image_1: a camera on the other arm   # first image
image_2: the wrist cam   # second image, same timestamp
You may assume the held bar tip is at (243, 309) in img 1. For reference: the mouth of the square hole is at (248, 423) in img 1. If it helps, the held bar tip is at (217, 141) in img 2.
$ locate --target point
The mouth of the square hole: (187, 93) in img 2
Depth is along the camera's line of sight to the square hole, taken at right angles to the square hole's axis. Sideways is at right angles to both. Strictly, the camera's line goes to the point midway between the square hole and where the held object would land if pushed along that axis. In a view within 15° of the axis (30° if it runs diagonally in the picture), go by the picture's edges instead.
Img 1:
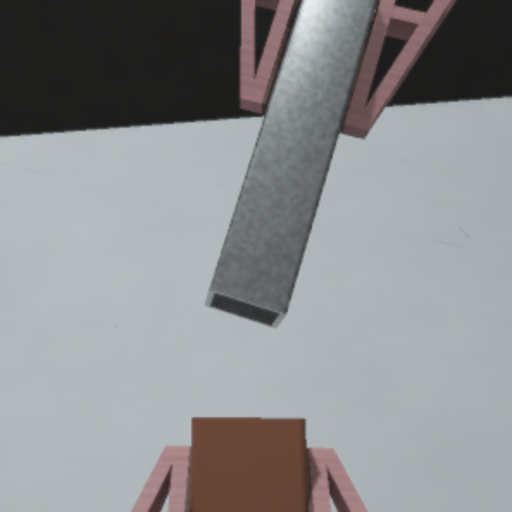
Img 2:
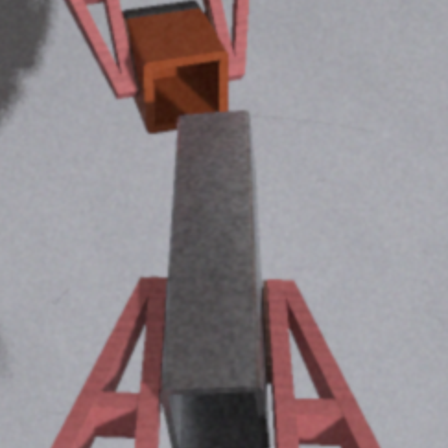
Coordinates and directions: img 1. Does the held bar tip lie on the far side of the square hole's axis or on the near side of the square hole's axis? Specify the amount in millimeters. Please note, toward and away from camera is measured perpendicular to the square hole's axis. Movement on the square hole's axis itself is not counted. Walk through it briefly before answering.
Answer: Img 1: tip at (243, 309), square hole at (248, 423)
Img 2: tip at (217, 141), square hole at (187, 93)
Let g be the gap along the axis, d the offset away from img 1's camera, and s the offset to the right in img 1
s ≈ -0.8 mm
In img 1 it looks 21.3 mm out along the axis: 0.99 g - 0.11 d = 21.3
In img 2 it looks 11.9 mm out along the axis: 0.6 g + 0.75 d - 0.28 s = 11.9
Solving: g = 21.3 mm, d = -1.5 mm
Answer: near side, 1.5 mm

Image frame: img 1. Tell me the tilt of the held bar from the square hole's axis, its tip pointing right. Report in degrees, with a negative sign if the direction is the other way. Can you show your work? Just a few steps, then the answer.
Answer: Tip at (243, 309)
50 mm back along its center line: (313, 83)
If it were straight, that would be at (242, 76)
The difference has a component of 70.5 px right
At about 4.85 px/mm, that's 70.5 / 4.85 = 14.5 mm
Its back end leans asin(14.5 / 50) = 17° that way, so its tip points left
Answer: -17

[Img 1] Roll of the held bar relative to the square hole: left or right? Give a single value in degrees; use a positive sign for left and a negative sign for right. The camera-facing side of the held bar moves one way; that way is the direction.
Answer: -7

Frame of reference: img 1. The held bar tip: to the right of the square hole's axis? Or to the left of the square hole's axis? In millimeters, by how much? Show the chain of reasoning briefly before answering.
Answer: Tip at (243, 309), square hole at (248, 423)
Gap along the axis ≈ 21.3 mm
Pushed straight in, it lands at (244, 422)
Its miss has a component of 4.1 px left
Scale that way ≈ 5.44 px/mm
Offset = 4.1 / 5.44 = 0.8 mm
Answer: left, 0.8 mm

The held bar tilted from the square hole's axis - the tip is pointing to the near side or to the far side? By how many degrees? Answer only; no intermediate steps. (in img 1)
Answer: 0°

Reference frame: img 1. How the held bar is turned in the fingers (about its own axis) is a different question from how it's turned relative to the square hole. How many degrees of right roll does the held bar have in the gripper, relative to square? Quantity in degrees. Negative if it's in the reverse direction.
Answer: +7
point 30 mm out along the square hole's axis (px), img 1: (247, 268)
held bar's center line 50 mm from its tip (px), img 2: (216, 321)
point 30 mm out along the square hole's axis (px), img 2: (225, 172)
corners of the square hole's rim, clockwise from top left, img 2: (152, 70), (219, 59), (219, 115), (155, 126)
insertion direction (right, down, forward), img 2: [-0.22, -0.52, 0.83]
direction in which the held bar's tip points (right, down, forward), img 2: [0.08, -0.54, 0.84]
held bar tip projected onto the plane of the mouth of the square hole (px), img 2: (190, 88)

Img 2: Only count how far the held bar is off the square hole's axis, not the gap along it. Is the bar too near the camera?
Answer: Yes

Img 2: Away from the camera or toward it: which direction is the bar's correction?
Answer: Away from the camera.
